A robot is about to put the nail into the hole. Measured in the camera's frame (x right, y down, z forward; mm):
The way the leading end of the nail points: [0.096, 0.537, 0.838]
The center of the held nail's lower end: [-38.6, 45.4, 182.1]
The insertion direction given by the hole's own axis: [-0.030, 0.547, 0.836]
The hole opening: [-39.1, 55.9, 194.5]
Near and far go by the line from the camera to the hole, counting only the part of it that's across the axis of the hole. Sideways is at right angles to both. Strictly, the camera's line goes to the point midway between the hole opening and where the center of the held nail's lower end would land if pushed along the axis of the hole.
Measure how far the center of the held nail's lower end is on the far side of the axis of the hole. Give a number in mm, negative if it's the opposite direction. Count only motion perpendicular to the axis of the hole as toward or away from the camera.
2
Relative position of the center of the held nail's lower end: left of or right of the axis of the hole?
Right
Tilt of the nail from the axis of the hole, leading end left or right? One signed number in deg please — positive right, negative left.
6.6
